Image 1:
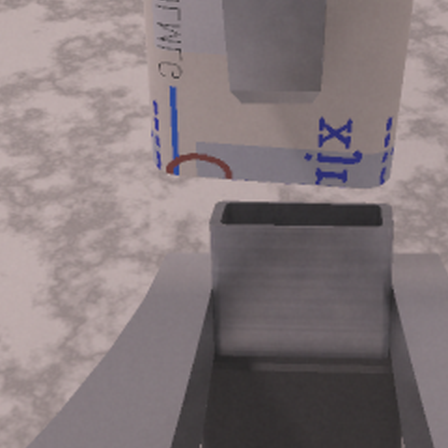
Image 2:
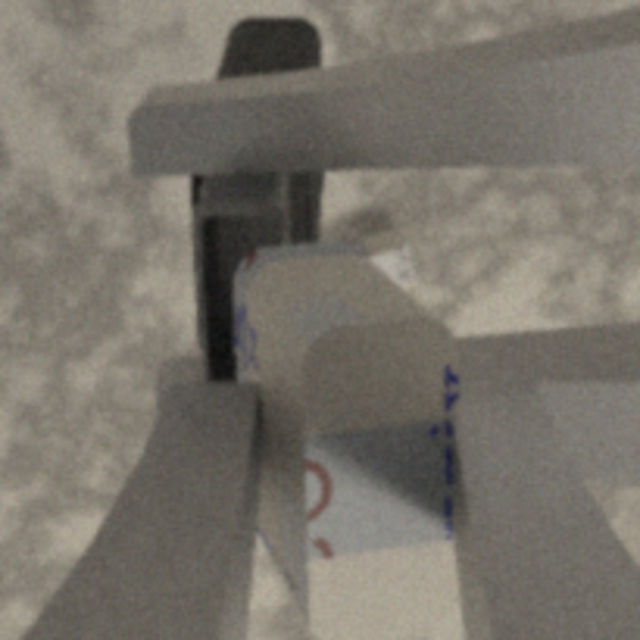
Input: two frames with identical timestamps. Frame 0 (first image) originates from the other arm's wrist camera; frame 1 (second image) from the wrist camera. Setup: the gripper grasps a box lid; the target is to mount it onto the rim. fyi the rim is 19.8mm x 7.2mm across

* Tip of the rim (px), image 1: x=302, y=214
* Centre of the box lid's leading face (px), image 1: x=273, y=151
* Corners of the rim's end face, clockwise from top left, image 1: x=216, y=200, x=391, y=203, x=394, y=228, x=207, y=225
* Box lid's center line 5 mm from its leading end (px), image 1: x=275, y=109
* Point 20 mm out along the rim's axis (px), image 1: x=301, y=32
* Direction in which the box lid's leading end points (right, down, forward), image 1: [-0.05, 0.77, 0.64]
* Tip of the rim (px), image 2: x=242, y=314
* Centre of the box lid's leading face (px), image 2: x=303, y=385
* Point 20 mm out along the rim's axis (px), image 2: x=225, y=414
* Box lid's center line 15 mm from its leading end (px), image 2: x=358, y=454
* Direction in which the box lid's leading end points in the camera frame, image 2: [-0.30, -0.25, 0.92]
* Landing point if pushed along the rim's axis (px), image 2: x=306, y=342
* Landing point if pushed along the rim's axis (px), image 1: x=274, y=233
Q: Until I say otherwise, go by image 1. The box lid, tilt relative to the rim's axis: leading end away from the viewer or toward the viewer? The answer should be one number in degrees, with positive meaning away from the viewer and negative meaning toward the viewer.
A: 16.6
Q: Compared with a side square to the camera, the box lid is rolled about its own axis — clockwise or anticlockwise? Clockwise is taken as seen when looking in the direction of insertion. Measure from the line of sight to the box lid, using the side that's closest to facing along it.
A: Clockwise
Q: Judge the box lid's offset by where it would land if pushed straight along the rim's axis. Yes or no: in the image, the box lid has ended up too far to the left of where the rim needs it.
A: Yes
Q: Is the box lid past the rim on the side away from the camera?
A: No
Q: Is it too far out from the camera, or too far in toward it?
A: Too far in toward the camera, 5 mm.
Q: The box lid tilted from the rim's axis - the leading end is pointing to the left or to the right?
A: Left
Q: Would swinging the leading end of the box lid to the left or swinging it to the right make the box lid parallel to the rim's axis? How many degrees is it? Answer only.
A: 2.6° right
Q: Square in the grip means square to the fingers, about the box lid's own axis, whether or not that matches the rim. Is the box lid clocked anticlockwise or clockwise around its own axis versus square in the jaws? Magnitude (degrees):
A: 0.5° anticlockwise
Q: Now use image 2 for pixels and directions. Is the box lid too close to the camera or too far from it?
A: Too far
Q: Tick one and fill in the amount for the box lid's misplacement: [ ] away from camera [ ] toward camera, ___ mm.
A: Away from camera, 2 mm
